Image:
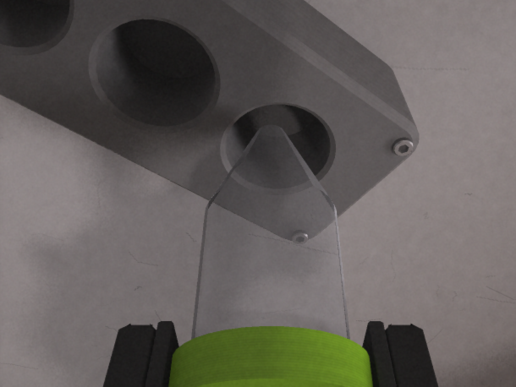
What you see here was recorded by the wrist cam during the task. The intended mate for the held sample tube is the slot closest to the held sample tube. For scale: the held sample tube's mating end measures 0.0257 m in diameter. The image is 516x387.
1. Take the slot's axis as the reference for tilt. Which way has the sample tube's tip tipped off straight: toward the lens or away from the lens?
Toward the lens, by 10.2°.

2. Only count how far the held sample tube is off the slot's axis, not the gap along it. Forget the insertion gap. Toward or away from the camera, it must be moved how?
Away from the camera

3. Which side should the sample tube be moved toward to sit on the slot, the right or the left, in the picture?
right

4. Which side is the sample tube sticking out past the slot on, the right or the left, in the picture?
left

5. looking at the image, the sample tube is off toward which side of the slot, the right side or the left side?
the left side
